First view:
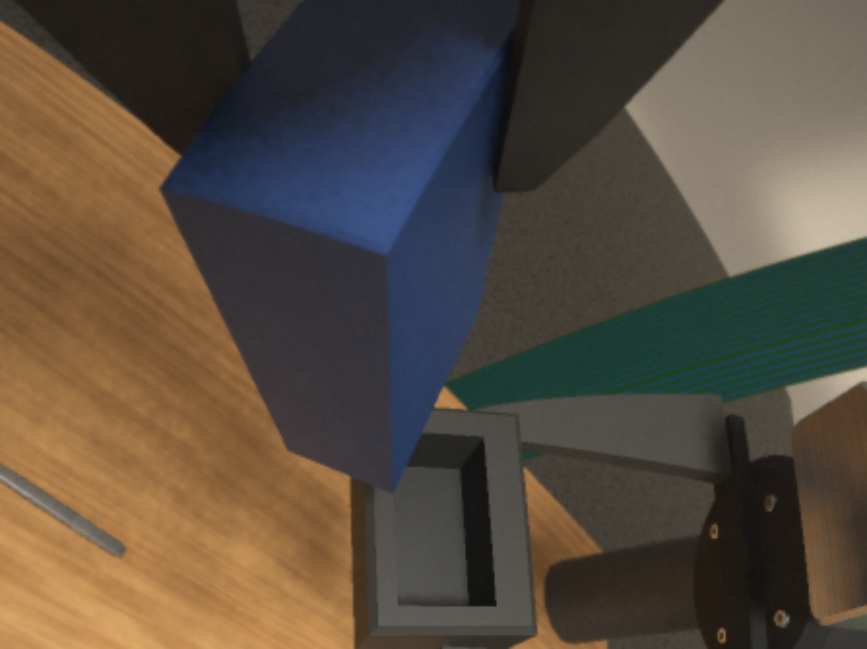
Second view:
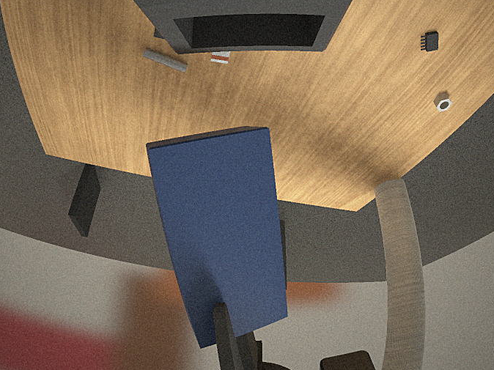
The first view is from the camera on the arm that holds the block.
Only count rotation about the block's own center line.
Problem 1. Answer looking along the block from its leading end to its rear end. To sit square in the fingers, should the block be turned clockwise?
yes
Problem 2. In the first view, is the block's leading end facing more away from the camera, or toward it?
away
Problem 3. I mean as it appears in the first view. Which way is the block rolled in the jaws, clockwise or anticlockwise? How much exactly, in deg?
clockwise, 25 deg
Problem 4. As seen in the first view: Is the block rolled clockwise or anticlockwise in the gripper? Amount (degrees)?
clockwise, 25 deg
